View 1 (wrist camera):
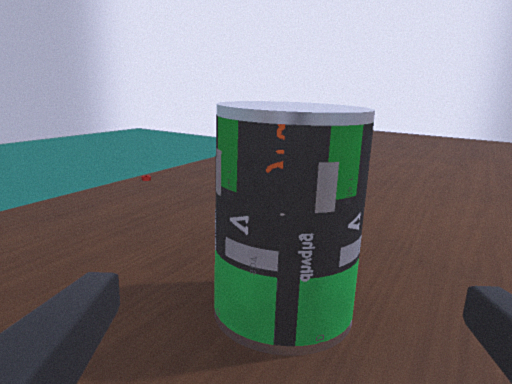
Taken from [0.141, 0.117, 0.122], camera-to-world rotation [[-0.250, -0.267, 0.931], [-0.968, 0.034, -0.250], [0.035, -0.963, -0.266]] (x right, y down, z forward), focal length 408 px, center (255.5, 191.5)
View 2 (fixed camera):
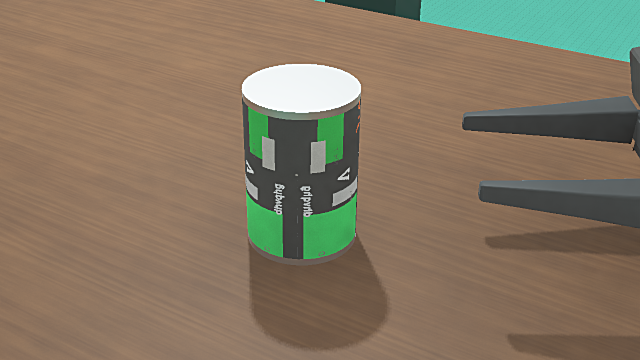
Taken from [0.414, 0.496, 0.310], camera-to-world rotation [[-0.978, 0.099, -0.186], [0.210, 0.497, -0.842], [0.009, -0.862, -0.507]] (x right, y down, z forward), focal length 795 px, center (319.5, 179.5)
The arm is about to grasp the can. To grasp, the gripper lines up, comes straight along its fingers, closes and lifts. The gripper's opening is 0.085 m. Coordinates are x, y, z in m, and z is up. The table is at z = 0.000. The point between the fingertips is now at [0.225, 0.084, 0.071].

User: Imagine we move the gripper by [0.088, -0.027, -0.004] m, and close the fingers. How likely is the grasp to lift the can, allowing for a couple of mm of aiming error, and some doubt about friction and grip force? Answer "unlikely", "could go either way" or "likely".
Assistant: could go either way

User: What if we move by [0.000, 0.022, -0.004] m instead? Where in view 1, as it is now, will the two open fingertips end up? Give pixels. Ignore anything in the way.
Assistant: [23, 315] and [384, 328]

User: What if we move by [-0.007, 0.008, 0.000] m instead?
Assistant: [81, 307] and [457, 320]
